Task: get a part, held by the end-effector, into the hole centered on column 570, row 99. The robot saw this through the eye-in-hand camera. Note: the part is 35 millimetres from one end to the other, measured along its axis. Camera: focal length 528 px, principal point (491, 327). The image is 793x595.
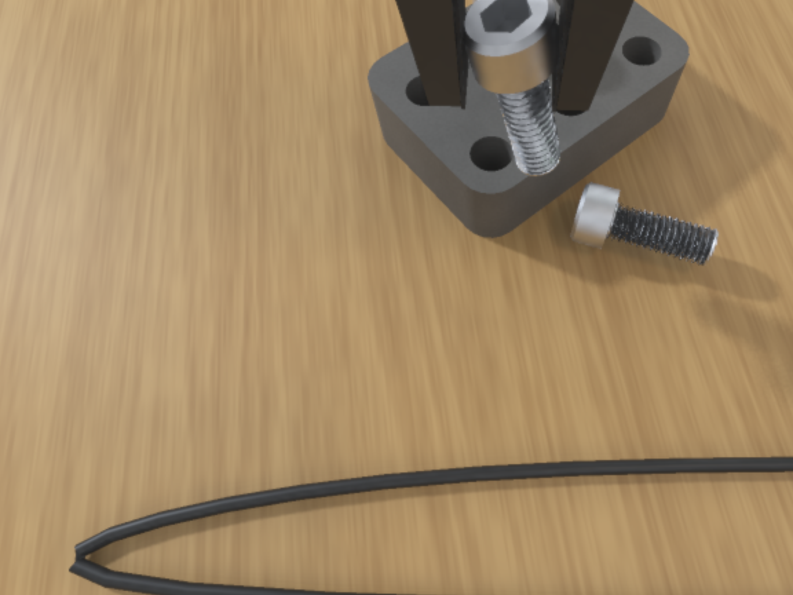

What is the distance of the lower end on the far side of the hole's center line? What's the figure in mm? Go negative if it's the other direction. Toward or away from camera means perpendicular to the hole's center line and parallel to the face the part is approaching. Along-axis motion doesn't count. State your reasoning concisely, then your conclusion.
Lower end at (538, 158), hole at (570, 99)
Gap along the axis ≈ 10.9 mm
Pushed straight in, it lands at (534, 189)
Its miss has a component of 93.0 px toward the camera
Scale that way ≈ 3.27 px/mm
Offset = 93.0 / 3.27 = 28.4 mm
=> -28.4

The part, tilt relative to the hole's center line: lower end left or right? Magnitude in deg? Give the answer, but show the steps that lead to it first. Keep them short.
Lower end at (538, 158)
30 mm back along its center line: (511, 39)
If it were straight, that would be at (553, 37)
The difference has a component of 41.6 px left
At about 6.04 px/mm, that's 41.6 / 6.04 = 6.9 mm
Its top leans asin(6.9 / 30) = 13° that way, so its lower end points right
=> right, 13°
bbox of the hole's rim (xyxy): [549, 84, 590, 116]
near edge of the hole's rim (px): (567, 115)
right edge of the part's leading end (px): (560, 158)
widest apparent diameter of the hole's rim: 41 px
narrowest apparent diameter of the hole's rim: 32 px
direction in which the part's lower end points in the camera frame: [0.23, 0.37, 0.90]
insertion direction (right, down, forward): [0.00, 0.36, 0.93]
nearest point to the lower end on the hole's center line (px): (576, 64)
